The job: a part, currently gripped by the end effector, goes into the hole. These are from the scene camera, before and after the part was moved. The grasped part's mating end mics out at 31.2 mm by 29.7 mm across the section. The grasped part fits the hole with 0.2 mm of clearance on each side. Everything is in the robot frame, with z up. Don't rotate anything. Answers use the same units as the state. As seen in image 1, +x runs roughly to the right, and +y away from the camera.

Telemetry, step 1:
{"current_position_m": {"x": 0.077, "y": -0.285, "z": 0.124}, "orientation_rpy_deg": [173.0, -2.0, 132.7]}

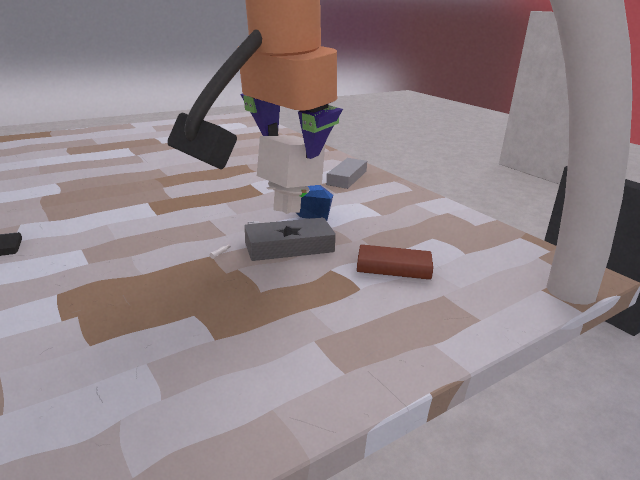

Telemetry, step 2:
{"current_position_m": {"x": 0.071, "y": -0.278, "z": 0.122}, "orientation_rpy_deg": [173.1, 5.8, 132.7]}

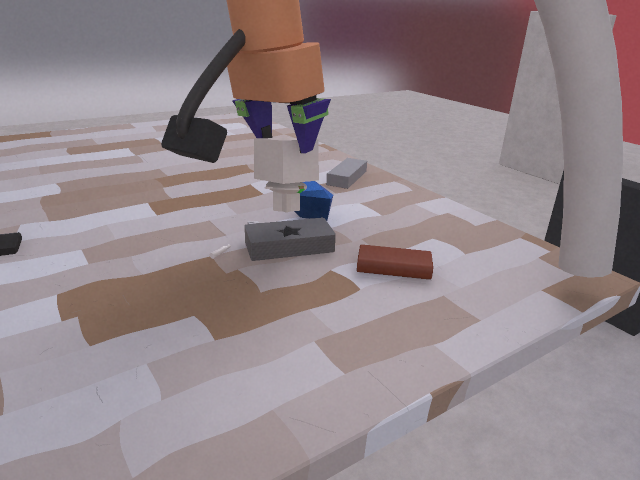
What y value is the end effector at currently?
-0.278 m
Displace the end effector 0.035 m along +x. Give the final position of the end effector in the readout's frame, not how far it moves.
{"x": 0.106, "y": -0.278, "z": 0.122}
